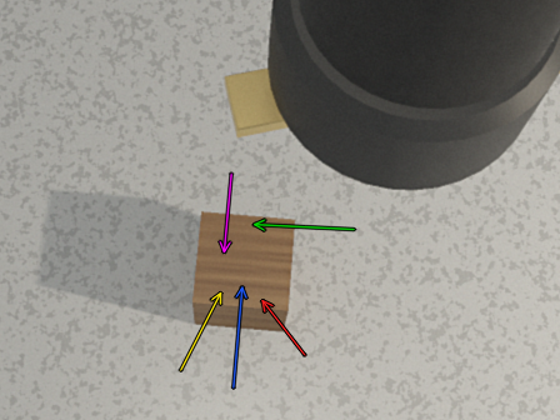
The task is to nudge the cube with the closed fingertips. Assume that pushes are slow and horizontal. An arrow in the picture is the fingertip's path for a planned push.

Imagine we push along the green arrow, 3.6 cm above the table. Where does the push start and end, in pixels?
From [354, 229] to [254, 224]

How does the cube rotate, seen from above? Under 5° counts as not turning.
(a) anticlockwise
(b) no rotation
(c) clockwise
a
